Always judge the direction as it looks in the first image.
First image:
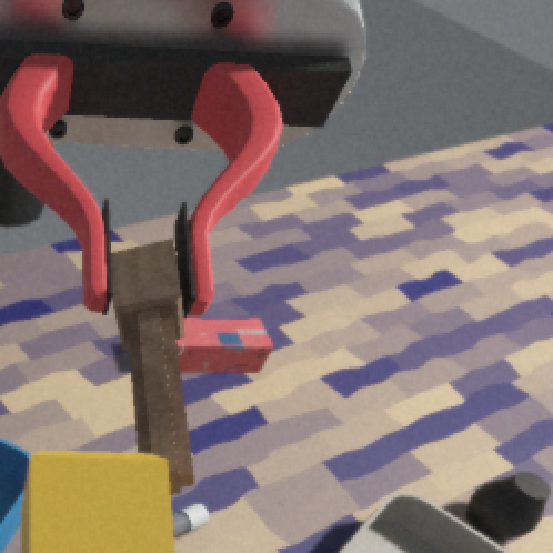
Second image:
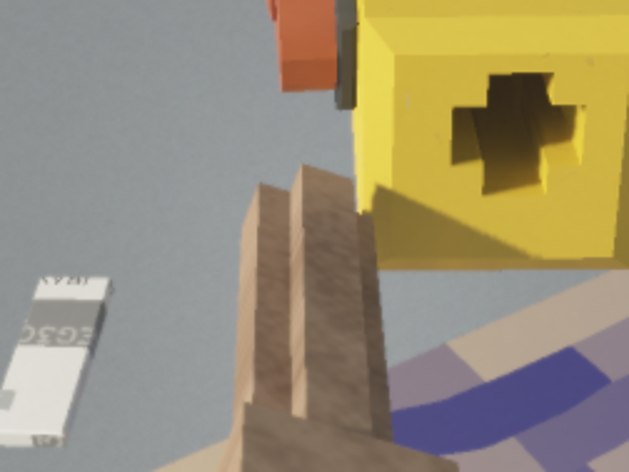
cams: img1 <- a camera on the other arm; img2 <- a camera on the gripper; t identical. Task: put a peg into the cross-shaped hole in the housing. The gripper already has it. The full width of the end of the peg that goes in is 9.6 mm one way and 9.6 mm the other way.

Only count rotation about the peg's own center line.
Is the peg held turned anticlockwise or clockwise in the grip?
anticlockwise
